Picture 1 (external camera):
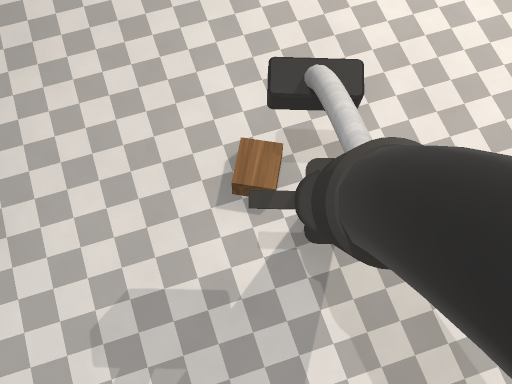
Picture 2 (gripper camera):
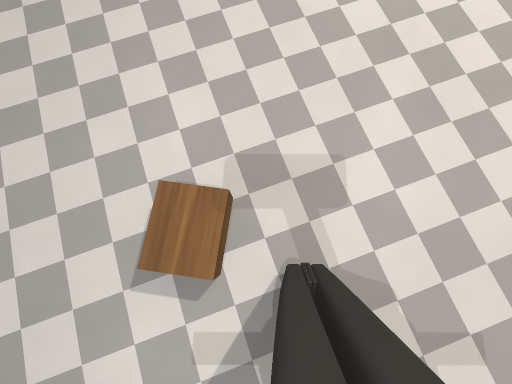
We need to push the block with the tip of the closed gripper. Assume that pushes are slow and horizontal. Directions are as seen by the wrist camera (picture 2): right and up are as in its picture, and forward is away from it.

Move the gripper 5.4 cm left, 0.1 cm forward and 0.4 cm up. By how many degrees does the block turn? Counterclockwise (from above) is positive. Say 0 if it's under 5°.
-44
